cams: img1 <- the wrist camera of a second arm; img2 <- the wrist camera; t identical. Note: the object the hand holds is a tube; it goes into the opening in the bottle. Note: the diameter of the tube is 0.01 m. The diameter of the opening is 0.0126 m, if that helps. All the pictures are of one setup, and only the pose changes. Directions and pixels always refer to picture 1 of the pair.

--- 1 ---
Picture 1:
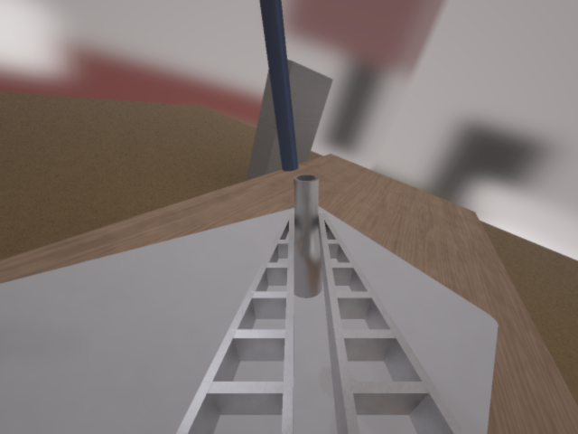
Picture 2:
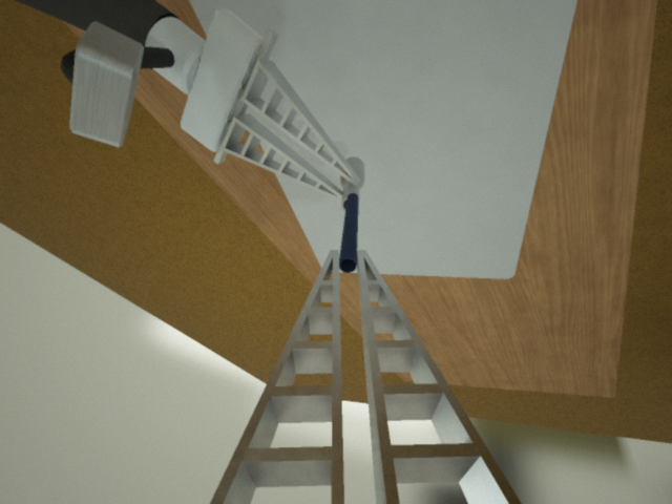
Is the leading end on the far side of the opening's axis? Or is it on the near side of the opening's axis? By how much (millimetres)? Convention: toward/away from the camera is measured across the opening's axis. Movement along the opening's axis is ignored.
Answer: Near side, 3.7 mm

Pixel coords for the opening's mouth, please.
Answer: (306, 177)

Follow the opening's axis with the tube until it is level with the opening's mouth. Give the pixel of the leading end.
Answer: (290, 179)

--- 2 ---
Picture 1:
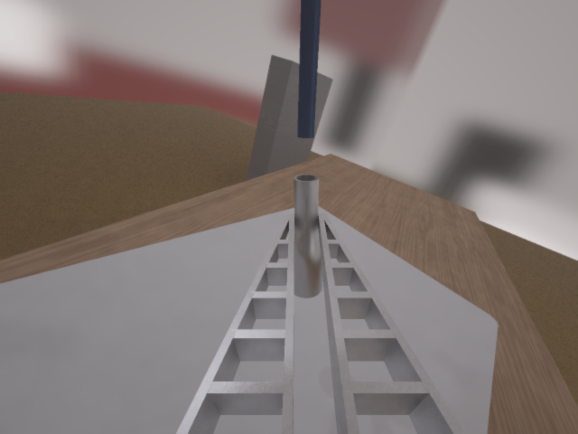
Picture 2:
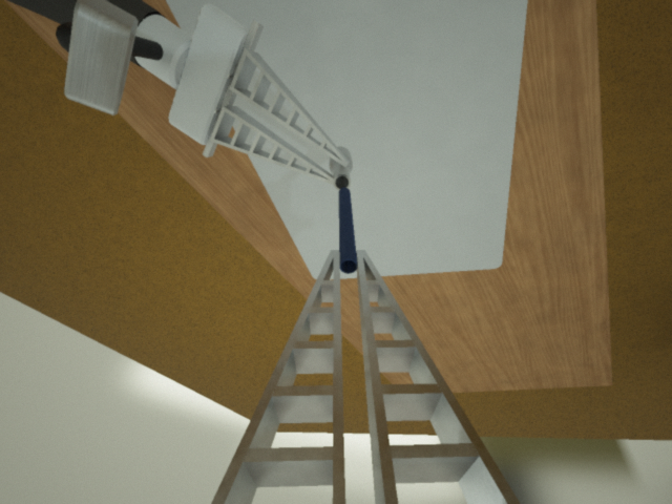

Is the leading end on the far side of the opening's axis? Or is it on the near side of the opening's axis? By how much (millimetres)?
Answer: Far side, 1.5 mm

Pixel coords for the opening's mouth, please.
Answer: (306, 177)

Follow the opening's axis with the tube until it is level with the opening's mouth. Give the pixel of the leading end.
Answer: (305, 177)
